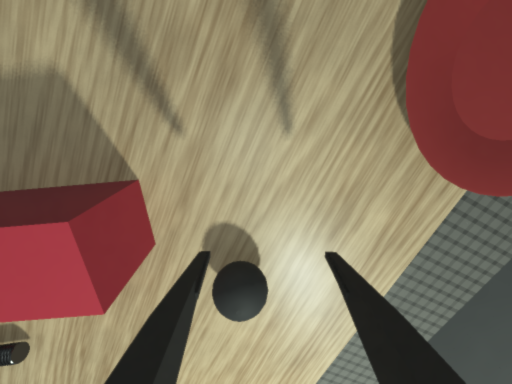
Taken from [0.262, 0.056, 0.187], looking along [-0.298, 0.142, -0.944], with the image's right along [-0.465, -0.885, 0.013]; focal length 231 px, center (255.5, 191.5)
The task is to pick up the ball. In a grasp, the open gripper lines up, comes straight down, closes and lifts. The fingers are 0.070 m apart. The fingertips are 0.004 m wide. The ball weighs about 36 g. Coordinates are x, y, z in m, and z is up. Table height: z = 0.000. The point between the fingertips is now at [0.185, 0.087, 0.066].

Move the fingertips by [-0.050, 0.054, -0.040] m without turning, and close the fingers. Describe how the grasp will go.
It's held firmly, and lifts cleanly.

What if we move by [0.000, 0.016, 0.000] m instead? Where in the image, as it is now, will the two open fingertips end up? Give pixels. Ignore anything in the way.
[188, 264] and [300, 264]

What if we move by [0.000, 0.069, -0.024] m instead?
[137, 272] and [230, 272]

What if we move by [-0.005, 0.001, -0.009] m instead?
[214, 251] and [321, 252]

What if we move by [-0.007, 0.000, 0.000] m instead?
[216, 262] and [329, 262]

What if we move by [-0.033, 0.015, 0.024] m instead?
[211, 334] and [335, 334]

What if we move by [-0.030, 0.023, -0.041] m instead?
[213, 263] and [297, 263]

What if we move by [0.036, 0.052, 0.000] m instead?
[103, 243] and [221, 243]

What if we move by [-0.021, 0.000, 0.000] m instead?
[227, 278] and [337, 278]
